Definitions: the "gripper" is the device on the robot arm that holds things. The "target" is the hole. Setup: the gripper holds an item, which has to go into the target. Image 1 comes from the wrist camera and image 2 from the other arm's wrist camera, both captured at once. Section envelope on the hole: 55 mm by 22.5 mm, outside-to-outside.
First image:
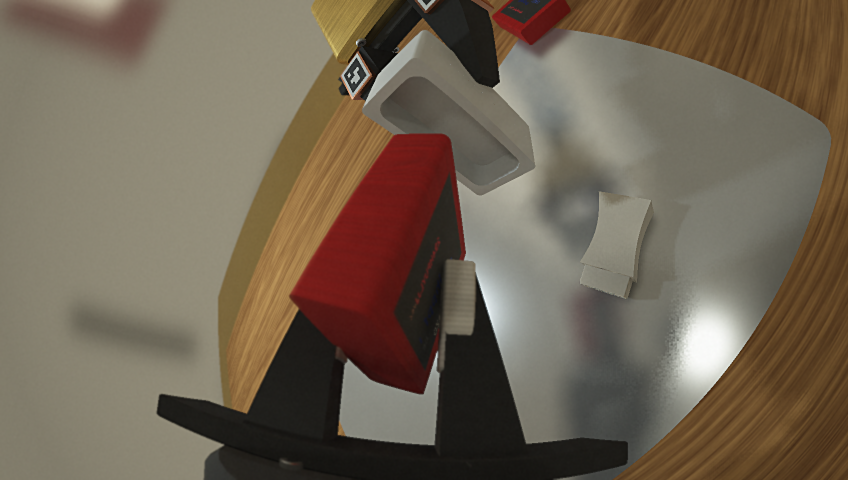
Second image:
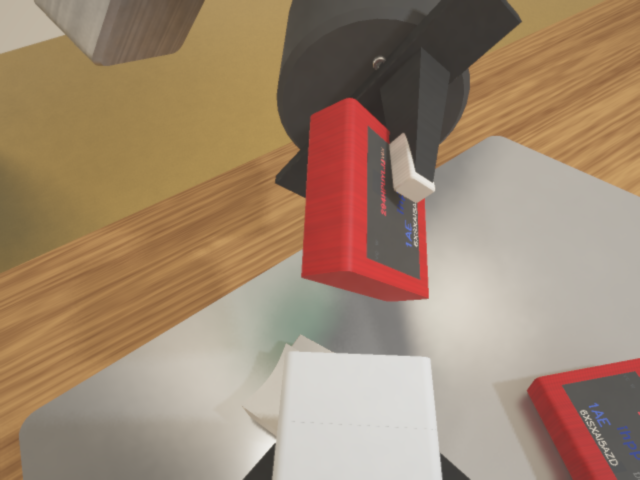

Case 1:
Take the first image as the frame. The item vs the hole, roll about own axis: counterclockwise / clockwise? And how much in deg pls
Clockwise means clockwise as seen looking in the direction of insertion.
36° clockwise

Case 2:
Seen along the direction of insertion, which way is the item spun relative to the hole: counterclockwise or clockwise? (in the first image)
It's spun clockwise.
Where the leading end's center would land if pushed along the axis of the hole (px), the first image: [441, 144]
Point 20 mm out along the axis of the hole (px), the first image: [450, 179]

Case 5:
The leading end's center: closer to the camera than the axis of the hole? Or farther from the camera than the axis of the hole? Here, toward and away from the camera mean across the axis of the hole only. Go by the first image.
Farther

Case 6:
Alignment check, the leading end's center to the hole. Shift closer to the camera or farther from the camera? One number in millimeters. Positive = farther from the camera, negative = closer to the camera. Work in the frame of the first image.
-3.7
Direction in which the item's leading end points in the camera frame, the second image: [-0.04, 0.95, -0.30]

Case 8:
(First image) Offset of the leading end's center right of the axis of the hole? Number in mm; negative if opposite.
-4.4

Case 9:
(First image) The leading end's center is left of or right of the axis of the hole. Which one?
Left

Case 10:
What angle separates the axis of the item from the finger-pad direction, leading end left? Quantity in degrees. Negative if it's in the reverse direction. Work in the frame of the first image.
-14
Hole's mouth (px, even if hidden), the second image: [352, 383]
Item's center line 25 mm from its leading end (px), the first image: [407, 267]
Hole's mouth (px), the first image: [454, 137]

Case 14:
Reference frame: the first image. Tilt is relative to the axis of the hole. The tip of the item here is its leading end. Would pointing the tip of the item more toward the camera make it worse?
No

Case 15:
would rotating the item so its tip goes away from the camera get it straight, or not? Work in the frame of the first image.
no
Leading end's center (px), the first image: [433, 203]
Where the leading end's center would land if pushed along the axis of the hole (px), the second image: [373, 383]
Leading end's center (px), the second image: [371, 289]
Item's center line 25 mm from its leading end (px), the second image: [372, 213]

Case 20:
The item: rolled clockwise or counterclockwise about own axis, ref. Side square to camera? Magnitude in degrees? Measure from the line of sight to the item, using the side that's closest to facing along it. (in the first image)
25° counterclockwise

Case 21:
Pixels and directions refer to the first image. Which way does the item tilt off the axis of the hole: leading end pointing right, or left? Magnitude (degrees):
10° right

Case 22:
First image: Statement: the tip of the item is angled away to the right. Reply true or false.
true

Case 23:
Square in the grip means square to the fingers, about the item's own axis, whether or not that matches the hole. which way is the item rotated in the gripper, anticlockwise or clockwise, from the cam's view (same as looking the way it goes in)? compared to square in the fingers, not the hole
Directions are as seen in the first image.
anticlockwise

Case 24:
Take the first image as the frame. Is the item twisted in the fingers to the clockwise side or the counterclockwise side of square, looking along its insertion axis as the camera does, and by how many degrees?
the counterclockwise side, 13 degrees
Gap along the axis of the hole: 27.6 mm

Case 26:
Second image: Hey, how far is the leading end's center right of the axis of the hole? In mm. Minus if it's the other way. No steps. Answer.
5.7

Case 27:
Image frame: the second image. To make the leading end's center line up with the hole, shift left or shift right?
Left
